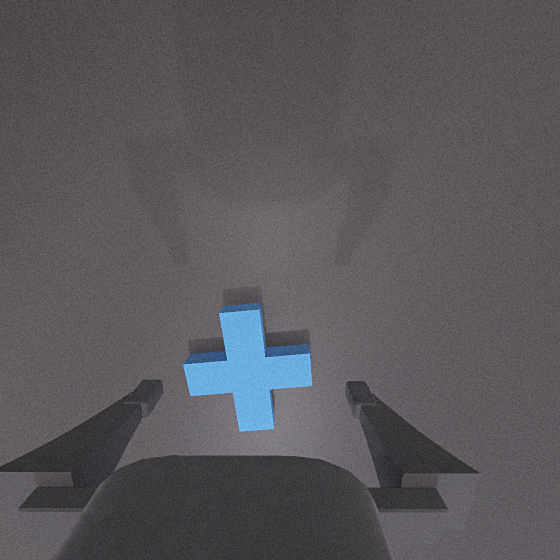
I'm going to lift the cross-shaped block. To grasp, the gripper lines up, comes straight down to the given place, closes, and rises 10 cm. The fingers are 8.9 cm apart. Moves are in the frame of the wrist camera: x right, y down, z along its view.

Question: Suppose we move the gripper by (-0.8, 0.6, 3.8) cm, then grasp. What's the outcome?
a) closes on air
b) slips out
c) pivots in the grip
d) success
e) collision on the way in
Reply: a
